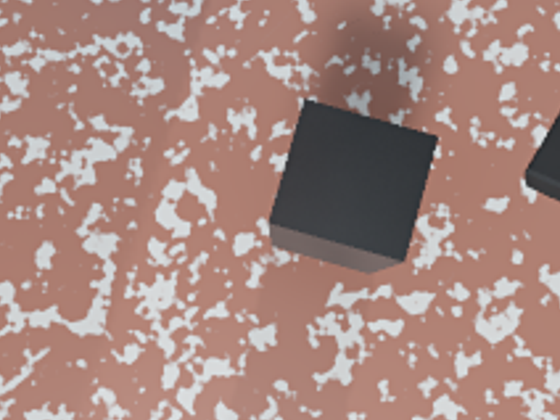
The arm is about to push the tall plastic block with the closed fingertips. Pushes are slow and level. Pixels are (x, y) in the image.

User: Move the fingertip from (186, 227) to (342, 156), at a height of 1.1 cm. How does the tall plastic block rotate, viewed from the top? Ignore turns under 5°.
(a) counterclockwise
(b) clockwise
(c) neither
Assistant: b
